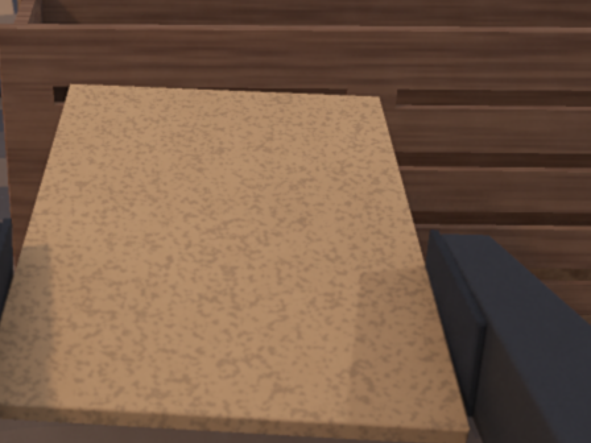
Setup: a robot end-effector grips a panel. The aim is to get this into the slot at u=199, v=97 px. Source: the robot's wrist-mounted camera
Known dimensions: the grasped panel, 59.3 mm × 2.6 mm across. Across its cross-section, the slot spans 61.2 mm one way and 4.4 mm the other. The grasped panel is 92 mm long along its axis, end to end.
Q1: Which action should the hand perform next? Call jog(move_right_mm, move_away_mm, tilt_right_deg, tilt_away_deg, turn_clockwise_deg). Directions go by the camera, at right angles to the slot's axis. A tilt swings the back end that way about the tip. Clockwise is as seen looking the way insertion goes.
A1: jog(-4.8, 7.2, 2, 0, -1)
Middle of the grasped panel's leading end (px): [223, 96]
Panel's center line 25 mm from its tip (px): [222, 158]
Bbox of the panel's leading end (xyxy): [70, 83, 378, 108]
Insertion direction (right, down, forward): [0.03, -0.49, 0.87]
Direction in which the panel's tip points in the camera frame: [0.07, -0.49, 0.87]
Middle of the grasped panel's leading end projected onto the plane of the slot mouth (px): [220, 64]
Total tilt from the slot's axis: 2.2 deg
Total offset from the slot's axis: 8.7 mm
